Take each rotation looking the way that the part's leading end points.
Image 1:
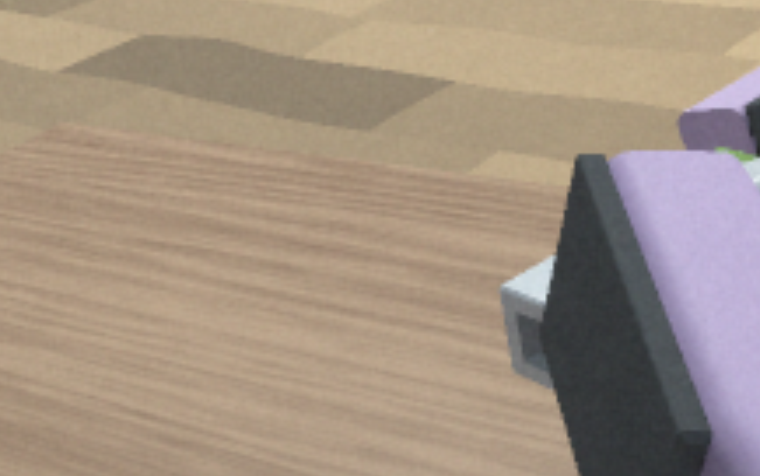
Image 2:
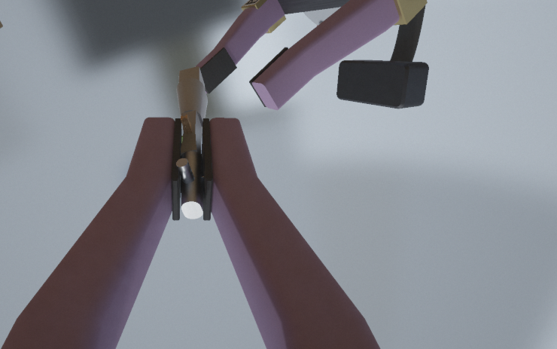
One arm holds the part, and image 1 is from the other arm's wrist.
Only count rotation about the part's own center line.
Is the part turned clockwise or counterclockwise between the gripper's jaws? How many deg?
Counterclockwise, 16°
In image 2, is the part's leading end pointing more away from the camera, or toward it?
Away
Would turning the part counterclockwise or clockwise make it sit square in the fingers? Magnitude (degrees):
Clockwise, 16°
